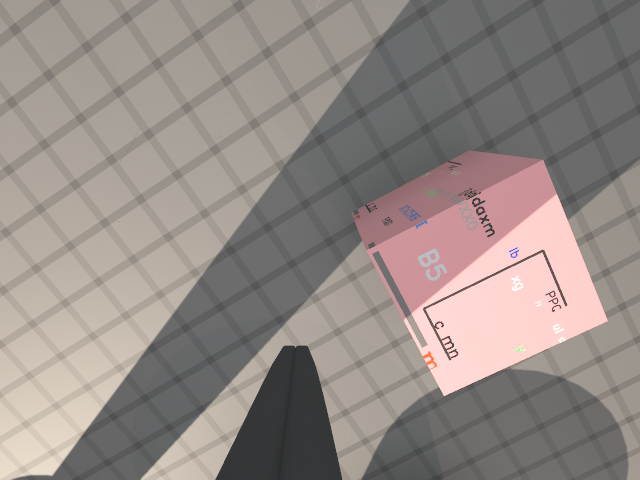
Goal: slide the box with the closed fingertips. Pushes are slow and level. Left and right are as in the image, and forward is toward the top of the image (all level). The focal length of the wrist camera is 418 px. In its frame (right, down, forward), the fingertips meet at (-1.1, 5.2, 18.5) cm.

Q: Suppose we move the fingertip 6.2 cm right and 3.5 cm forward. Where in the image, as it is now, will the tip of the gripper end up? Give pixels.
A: (441, 282)

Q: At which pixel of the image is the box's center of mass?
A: (458, 257)

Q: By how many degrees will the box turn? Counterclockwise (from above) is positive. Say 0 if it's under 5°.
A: 0

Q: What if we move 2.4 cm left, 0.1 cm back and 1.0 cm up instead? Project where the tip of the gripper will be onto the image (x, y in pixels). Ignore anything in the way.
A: (238, 371)

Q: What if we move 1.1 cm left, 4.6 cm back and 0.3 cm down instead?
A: (274, 440)

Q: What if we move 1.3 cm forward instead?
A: (295, 328)

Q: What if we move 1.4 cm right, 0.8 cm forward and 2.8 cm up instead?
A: (330, 375)

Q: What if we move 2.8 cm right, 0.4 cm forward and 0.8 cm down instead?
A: (358, 340)

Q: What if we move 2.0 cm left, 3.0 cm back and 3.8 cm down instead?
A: (263, 369)

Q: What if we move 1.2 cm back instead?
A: (296, 381)

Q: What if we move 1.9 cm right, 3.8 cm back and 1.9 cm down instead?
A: (335, 403)
